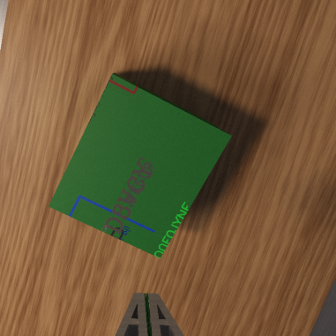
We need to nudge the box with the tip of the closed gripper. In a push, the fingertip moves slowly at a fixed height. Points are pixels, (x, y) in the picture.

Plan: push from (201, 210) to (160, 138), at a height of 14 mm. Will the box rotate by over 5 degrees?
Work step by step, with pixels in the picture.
In the picture, it goes mostly up.
The center of mass is at (136, 161). Projected to the push's height, it's at (135, 156).
The push's line passes right of the center of mass.
Pushing up, right of the center of mass, turns it counterclockwise.
Answer: Yes
